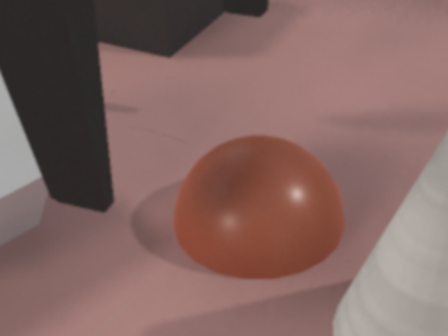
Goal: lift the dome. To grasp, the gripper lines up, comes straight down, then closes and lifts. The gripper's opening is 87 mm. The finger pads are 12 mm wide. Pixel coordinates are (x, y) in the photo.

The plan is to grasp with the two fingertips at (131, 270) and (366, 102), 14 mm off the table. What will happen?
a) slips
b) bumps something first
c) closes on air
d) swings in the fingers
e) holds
a
